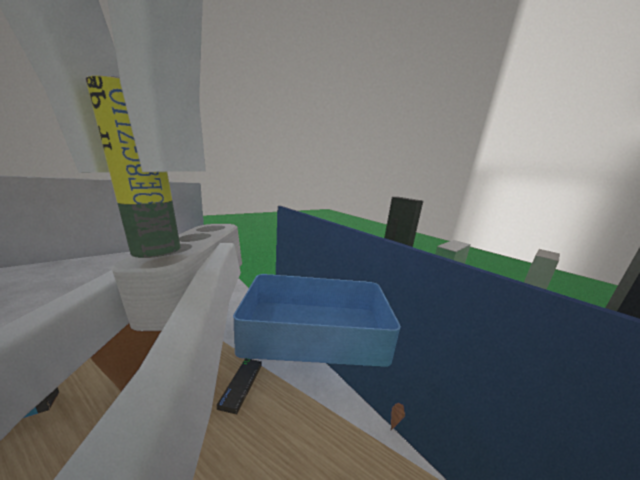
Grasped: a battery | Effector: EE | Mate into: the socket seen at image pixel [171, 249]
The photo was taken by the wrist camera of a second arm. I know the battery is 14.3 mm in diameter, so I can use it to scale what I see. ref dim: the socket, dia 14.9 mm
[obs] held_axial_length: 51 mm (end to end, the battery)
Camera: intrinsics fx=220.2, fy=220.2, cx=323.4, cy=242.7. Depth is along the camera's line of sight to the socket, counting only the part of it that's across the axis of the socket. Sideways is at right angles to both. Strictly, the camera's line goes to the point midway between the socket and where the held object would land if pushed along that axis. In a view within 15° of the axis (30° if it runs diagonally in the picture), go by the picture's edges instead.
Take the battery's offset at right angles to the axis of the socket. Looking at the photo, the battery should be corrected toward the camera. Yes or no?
No
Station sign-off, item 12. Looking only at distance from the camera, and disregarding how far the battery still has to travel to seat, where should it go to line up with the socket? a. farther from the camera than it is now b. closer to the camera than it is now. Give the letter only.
a
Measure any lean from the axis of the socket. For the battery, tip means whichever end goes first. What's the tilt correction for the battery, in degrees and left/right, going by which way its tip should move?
2° right
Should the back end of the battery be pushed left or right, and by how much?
Left, 2°
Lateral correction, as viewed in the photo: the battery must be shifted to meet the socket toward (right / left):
Right
